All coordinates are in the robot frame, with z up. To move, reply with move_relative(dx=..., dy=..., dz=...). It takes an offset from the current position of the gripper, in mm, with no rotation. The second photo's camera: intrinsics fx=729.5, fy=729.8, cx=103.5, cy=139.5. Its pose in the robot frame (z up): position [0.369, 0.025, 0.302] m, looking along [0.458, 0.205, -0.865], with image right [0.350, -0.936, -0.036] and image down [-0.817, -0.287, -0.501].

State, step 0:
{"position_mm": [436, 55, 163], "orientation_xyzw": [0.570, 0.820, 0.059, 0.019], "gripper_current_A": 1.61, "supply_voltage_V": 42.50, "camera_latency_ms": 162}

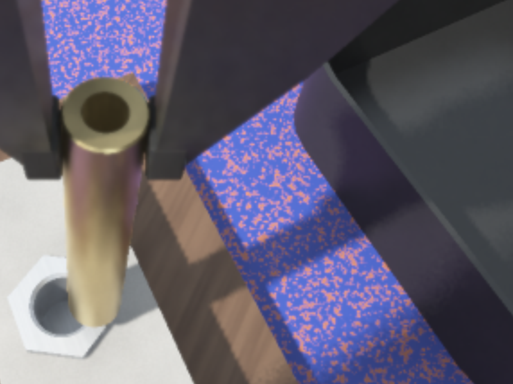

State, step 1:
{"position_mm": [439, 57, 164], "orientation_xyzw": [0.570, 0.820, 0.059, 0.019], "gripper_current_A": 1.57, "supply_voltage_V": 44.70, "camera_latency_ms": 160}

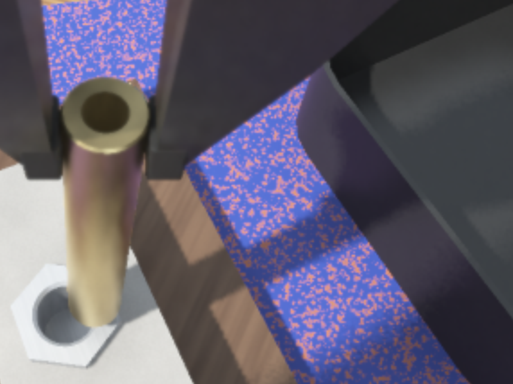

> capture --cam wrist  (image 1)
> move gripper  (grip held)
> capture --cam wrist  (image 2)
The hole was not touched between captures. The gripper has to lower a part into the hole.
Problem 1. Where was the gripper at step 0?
[436, 55, 163]

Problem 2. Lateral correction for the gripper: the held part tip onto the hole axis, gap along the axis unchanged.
move_relative(dx=-5, dy=9, dz=0)

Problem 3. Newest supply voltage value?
44.70 V

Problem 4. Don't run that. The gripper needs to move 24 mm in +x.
move_relative(dx=24, dy=0, dz=0)
